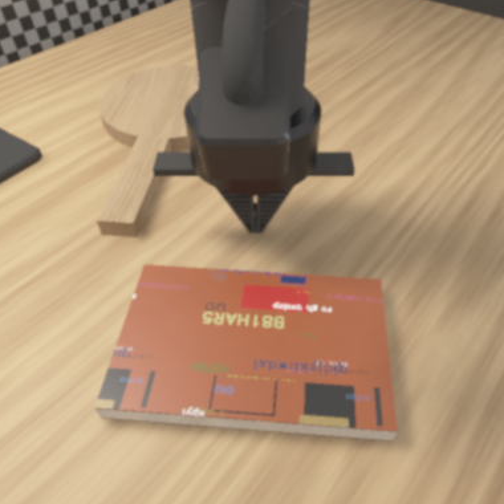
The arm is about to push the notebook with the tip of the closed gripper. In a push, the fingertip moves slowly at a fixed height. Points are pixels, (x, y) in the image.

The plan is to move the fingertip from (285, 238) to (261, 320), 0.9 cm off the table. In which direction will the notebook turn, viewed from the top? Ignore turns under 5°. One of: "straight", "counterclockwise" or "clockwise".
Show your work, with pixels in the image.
In the image, it goes mostly down.
The center of mass is at (253, 342).
The push's line passes through the center of mass.
Pushing down, through the center of mass, slides it with almost no turn.
Answer: straight
